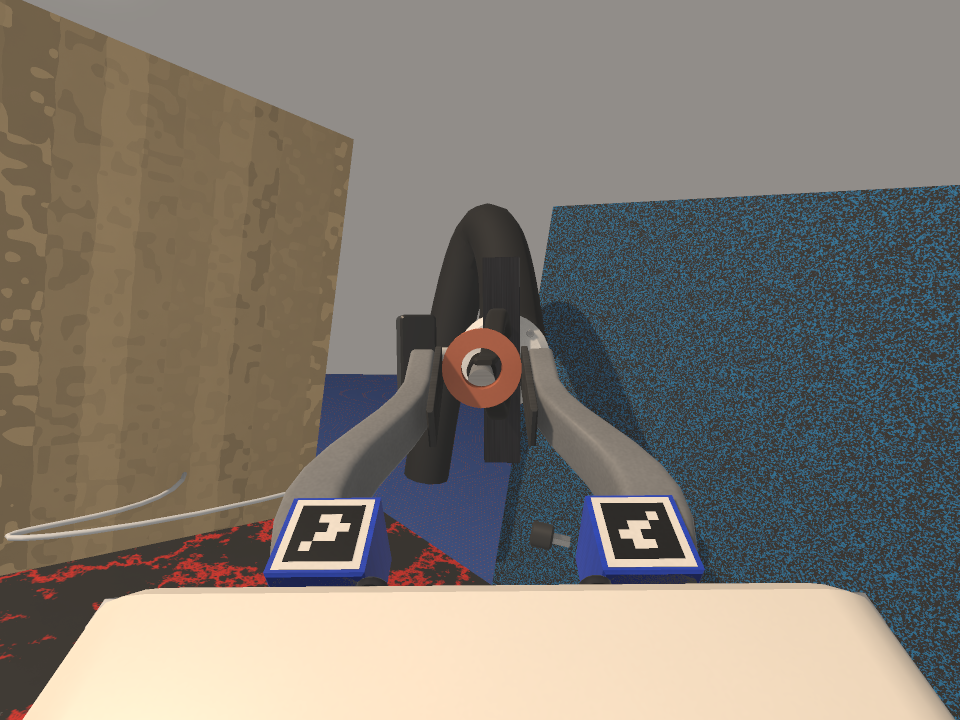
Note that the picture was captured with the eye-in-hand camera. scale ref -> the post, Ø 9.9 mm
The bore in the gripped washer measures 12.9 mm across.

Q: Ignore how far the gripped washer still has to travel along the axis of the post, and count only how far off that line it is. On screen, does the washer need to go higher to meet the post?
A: No
